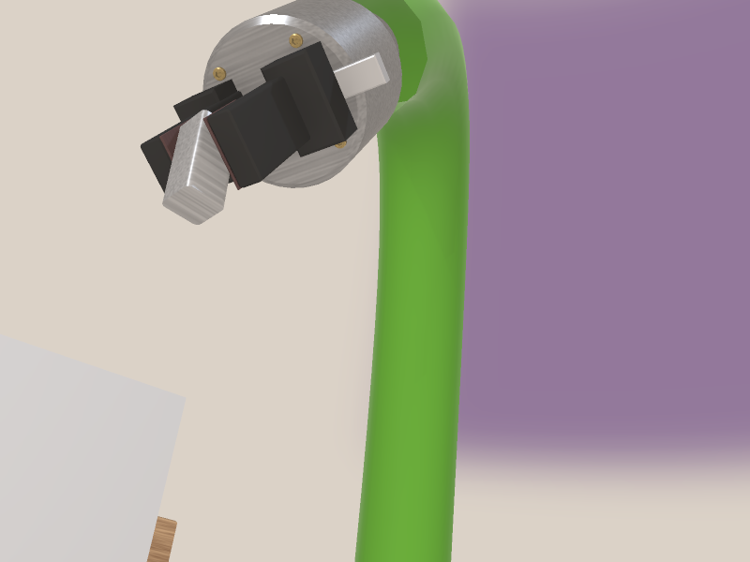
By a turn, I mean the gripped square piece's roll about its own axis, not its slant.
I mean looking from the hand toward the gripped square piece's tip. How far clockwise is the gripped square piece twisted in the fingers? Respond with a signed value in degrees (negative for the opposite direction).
14
